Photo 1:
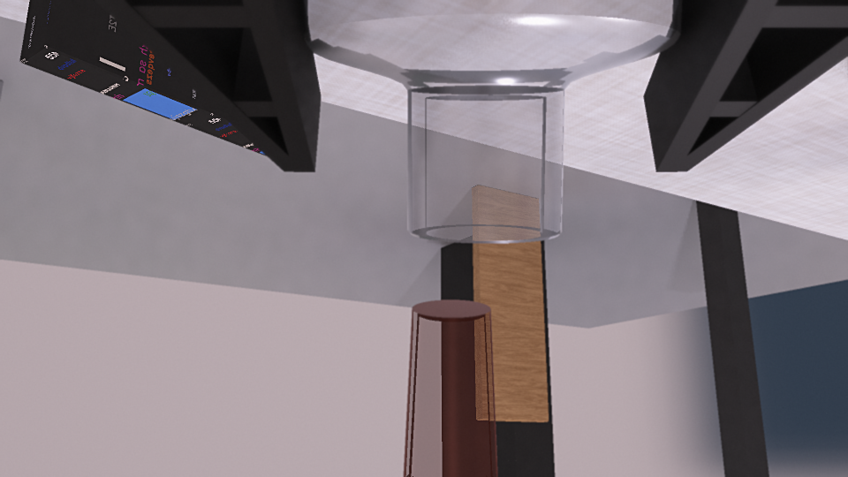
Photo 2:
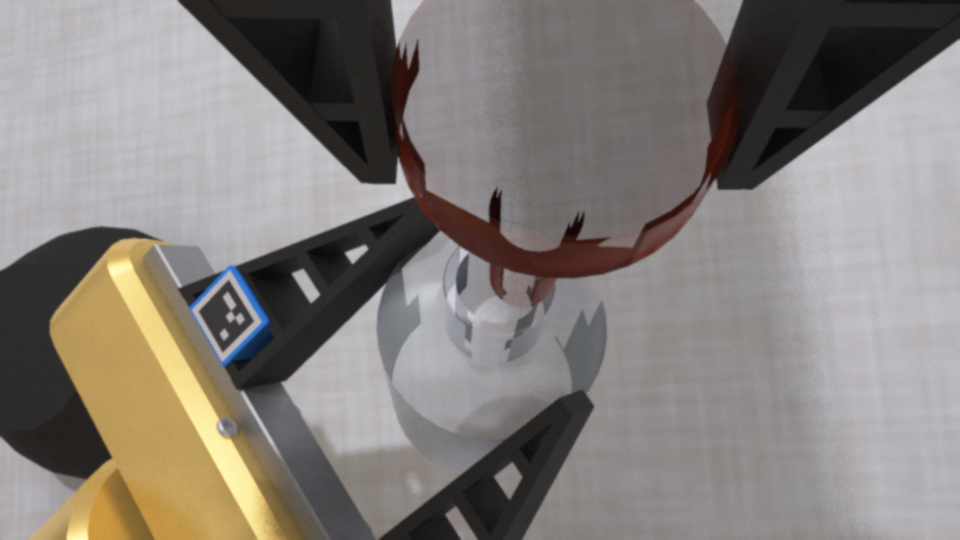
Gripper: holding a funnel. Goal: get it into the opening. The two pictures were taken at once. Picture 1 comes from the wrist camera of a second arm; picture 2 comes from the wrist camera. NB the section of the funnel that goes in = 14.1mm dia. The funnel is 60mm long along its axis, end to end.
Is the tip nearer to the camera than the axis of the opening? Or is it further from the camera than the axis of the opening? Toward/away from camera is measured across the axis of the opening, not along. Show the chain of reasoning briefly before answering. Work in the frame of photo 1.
Photo 1: tip at [451, 308], opening at [484, 233]
Photo 2: tip at [521, 276], opening at [499, 281]
Let g be the gap along the axis, d the offset away from photo 1's camera, and s the offset to the right in photo 1
s ≈ -4.5 mm
In photo 1 it looks 10.8 mm out along the axis: 0.99 g - 0.13 d = 10.8
In photo 2 it looks 1.4 mm out along the axis: 0.36 g + 0.68 d + 0.64 s = 1.4
Solving: g = 11.0 mm, d = 0.5 mm
=> Further
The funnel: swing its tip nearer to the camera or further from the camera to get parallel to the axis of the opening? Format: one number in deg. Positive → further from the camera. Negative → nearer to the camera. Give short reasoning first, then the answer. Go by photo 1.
Tip at [451, 308]
20 mm back along its center line: [450, 442]
If it were straight, that would be at [450, 442]
The difference has a component of 0.0 px further from the camera
At about 2.75 px/mm, that's 0.0 / 2.75 = 0.0 mm
Its rear end leans asin(0.0 / 20) = 0° that way
=> 0
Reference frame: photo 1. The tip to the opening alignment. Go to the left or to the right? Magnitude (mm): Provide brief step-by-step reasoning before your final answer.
Tip at [451, 308], opening at [484, 233]
Gap along the axis ≈ 10.9 mm
Pushed straight in, it lands at [451, 232]
Its miss has a component of 32.3 px to the left
Scale that way ≈ 7.15 px/mm
Offset = 32.3 / 7.15 = 4.5 mm
=> Right, 4.5 mm
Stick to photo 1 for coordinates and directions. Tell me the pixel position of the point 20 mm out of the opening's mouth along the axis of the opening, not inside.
[482, 371]
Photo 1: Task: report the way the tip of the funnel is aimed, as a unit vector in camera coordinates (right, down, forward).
[0.00, -0.99, -0.14]
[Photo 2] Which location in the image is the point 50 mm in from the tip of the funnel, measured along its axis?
[555, 128]
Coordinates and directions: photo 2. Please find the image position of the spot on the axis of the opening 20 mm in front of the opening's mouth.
[506, 239]
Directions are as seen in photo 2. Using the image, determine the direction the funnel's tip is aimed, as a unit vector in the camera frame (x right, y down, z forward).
[-0.04, 0.37, 0.93]
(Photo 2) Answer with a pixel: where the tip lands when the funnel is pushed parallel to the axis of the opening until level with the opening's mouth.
[516, 297]
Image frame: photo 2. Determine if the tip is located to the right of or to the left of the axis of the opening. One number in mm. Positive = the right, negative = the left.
3.8
